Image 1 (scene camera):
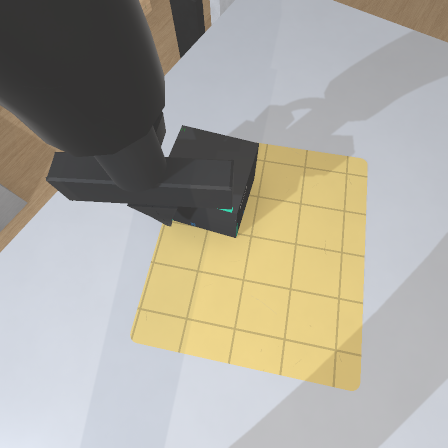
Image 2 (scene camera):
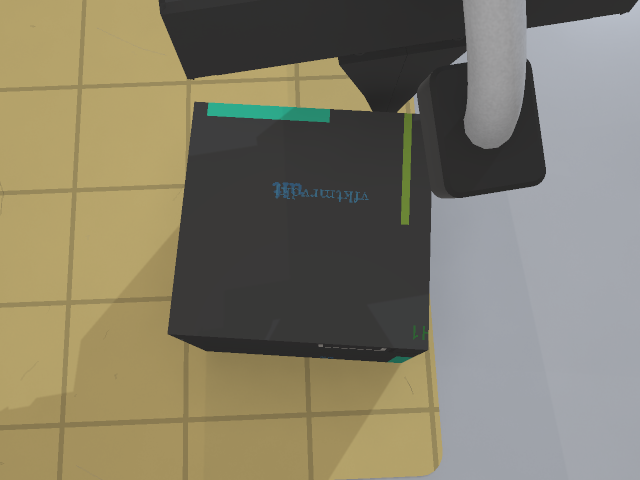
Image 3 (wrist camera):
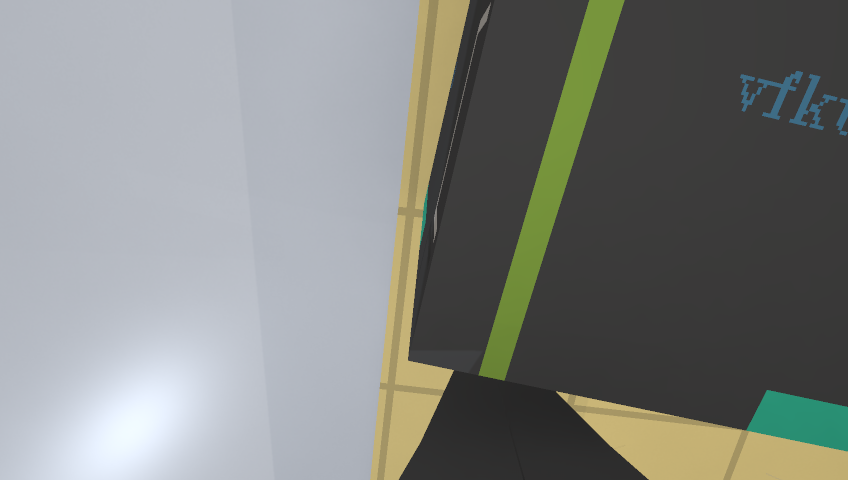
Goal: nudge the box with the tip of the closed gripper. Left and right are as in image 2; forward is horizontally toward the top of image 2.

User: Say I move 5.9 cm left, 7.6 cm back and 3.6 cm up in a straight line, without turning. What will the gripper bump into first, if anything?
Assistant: The box
